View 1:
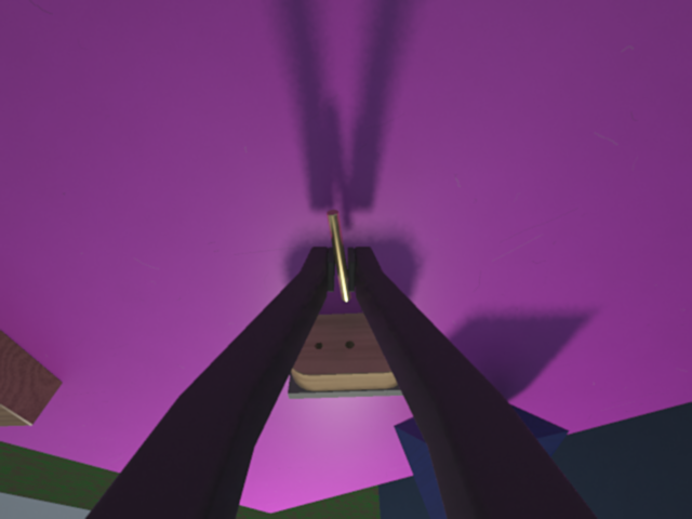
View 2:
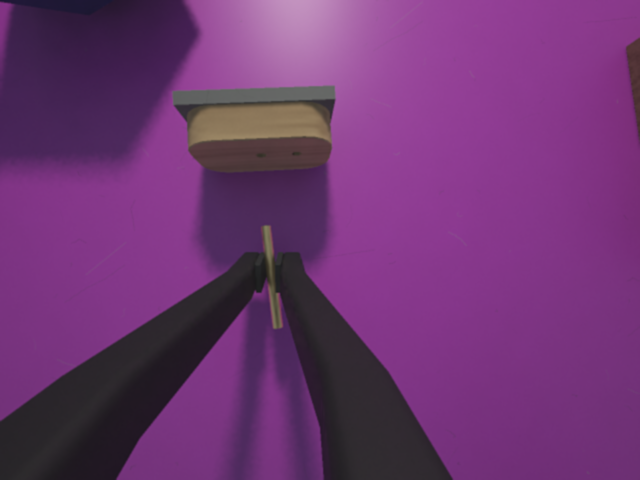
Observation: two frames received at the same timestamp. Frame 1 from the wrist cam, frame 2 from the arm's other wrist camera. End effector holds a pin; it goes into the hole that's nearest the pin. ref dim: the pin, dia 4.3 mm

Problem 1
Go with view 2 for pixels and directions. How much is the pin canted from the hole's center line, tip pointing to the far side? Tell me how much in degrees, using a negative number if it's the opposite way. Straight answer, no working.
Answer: 1
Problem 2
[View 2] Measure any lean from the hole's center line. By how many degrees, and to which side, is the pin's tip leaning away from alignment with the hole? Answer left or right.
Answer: 4 degrees, left
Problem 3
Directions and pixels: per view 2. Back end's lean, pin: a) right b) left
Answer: a
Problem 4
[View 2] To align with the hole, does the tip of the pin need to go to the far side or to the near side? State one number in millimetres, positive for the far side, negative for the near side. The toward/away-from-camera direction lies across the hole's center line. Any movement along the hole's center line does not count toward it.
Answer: -2.7
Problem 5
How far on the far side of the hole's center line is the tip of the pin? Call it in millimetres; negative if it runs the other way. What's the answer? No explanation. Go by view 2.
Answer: 2.7
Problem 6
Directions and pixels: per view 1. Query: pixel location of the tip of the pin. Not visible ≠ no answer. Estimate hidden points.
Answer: x=346, y=297
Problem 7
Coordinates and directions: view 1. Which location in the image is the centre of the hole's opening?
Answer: x=349, y=344
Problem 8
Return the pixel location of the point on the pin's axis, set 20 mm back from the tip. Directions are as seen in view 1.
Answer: x=340, y=262
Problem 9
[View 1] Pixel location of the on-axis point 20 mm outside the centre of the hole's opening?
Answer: x=347, y=317
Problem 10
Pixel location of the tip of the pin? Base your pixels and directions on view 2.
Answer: x=265, y=226
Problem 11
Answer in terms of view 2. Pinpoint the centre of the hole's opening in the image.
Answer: x=261, y=155
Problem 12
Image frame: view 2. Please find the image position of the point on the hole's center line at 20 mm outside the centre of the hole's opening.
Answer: x=263, y=201
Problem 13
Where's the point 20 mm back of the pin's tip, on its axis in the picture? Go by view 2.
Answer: x=271, y=272
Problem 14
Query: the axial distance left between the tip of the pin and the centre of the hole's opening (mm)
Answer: 29.9
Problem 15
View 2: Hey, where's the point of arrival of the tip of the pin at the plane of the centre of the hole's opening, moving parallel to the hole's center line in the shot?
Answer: x=261, y=157
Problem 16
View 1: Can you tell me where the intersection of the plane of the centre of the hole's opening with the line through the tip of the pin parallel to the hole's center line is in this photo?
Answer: x=349, y=340
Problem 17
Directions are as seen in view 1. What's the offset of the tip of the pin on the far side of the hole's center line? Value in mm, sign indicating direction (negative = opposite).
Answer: 2.7
